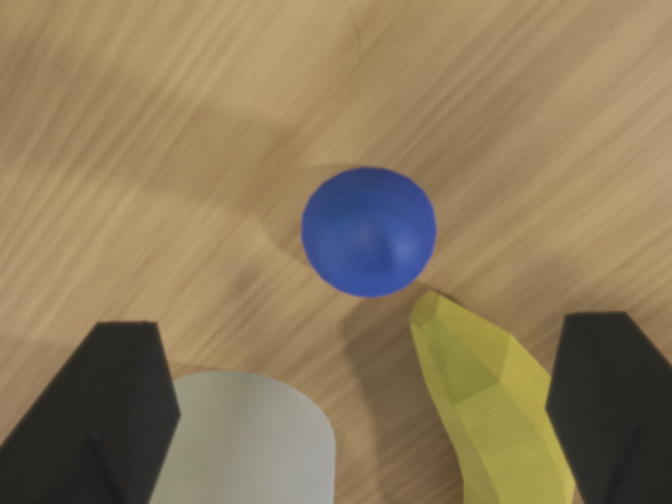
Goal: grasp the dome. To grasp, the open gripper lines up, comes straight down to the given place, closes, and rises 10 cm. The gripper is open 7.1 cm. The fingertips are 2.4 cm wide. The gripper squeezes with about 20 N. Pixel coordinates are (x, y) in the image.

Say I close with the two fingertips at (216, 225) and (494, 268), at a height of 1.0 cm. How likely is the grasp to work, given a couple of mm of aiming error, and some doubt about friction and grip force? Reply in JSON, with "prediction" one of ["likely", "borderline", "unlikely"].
{"prediction": "borderline"}
